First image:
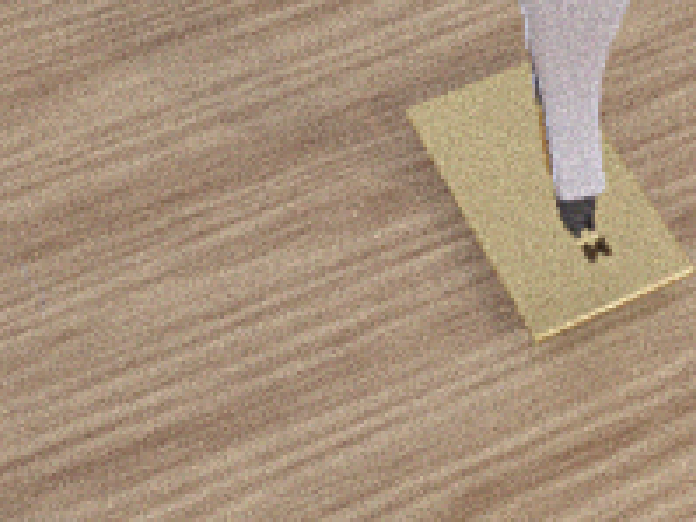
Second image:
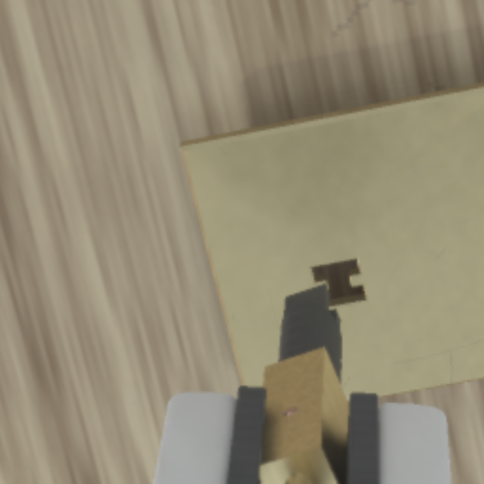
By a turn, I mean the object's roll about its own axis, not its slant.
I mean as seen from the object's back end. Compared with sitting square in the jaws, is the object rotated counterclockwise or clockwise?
Counterclockwise
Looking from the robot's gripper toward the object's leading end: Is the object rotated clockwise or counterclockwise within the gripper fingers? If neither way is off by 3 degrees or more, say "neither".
Counterclockwise
